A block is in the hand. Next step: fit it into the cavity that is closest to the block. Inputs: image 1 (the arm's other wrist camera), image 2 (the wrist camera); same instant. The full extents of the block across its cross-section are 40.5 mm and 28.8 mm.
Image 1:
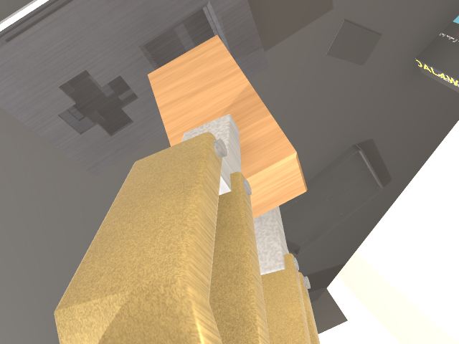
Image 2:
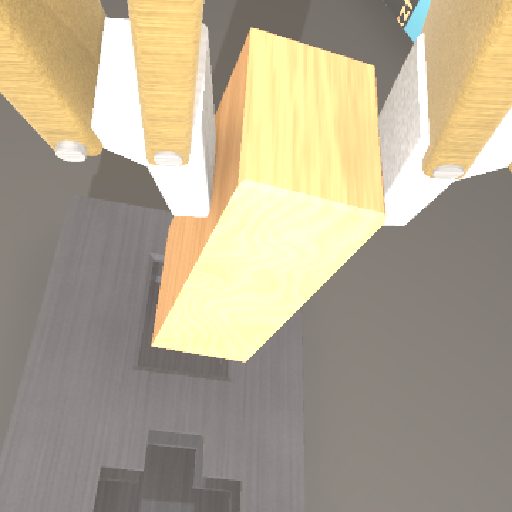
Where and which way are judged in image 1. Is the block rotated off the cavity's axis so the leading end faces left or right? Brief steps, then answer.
Leading end at [193, 75]
50 mm back along its center line: [224, 136]
If it were straight, that would be at [229, 125]
The difference has a component of 5.4 px left
At about 2.17 px/mm, that's 5.4 / 2.17 = 2.5 mm
Its back end leans asin(2.5 / 50) = 3° that way, so its leading end points right
=> right
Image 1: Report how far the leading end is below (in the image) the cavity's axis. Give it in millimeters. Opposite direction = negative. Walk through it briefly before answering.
Leading end at [193, 75], cavity at [188, 49]
Gap along the axis ≈ 25.0 mm
Pushed straight in, it lands at [181, 56]
Its miss has a component of 5.6 px down in the image
Scale that way ≈ 1.65 px/mm
Offset = 5.6 / 1.65 = 3.4 mm
=> 3.4
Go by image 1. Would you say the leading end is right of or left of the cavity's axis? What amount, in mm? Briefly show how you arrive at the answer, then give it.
Leading end at [193, 75], cavity at [188, 49]
Gap along the axis ≈ 25.0 mm
Pushed straight in, it lands at [181, 56]
Its miss has a component of 8.1 px left
Scale that way ≈ 1.64 px/mm
Offset = 8.1 / 1.64 = 4.9 mm
=> 4.9 mm left
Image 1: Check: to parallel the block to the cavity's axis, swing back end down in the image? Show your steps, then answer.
Leading end at [193, 75]
50 mm back along its center line: [224, 136]
If it were straight, that would be at [229, 125]
The difference has a component of 9.5 px down in the image
At about 1.81 px/mm, that's 9.5 / 1.81 = 5.2 mm
Its back end leans asin(5.2 / 50) = 6° that way, so its leading end points up in the image
=> no
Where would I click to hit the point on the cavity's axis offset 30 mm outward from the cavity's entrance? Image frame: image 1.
[205, 71]
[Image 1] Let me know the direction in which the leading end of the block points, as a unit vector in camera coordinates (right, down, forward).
[-0.35, -0.73, 0.59]
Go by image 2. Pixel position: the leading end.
[204, 294]
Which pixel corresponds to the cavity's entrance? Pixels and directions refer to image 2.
[189, 314]
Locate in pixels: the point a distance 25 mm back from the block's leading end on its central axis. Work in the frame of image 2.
[227, 258]
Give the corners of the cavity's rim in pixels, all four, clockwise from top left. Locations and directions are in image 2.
[154, 257], [234, 271], [228, 375], [137, 364]
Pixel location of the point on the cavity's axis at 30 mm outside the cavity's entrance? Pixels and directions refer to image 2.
[205, 269]
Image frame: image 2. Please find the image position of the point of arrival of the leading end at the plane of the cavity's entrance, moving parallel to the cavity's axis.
[191, 329]
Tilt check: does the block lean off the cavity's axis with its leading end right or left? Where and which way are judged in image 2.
left
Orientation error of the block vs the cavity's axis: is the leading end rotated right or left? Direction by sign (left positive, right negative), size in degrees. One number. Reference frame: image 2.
5
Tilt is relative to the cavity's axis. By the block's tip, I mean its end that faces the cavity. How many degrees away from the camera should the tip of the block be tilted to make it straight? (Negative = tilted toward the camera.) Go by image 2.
-4°
